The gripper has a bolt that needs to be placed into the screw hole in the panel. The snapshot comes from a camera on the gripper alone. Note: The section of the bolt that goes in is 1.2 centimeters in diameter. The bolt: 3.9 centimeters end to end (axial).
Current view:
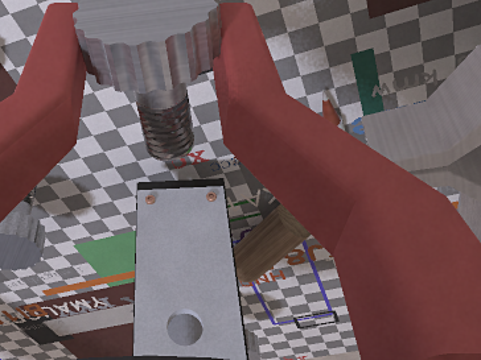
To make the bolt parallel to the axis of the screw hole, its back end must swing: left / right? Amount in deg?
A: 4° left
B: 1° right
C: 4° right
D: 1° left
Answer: C
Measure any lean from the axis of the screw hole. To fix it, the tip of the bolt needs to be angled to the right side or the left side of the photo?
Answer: It needs to be angled to the left side.
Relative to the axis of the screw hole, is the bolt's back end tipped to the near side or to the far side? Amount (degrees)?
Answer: far side, 3°
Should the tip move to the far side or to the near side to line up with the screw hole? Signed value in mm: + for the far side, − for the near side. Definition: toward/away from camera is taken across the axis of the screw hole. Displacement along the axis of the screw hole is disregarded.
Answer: -2
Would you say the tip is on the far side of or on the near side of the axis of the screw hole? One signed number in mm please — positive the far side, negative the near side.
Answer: 2
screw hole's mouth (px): (184, 326)
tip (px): (170, 144)
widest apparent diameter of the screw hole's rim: 37 px
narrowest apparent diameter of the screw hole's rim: 36 px
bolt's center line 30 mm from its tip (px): (151, 40)
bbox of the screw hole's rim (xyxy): [166, 308, 202, 345]
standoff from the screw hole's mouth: 88 mm
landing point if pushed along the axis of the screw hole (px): (184, 319)
